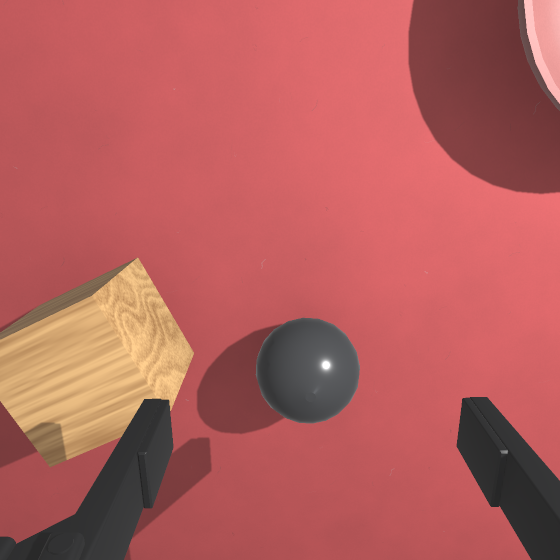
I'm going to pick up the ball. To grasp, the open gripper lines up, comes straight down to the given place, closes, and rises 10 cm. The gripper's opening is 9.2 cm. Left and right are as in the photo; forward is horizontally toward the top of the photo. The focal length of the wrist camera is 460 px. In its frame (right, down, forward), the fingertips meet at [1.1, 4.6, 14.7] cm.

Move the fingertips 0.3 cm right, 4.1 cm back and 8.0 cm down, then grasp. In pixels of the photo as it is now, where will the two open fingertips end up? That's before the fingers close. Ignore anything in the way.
[218, 400] and [398, 399]

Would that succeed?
Yes.

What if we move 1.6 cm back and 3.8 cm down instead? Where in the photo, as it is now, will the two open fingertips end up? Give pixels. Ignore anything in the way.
[195, 400] and [420, 399]

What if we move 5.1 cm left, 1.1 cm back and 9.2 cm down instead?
[116, 336] and [293, 335]

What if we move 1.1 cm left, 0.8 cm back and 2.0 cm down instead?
[156, 409] and [406, 408]
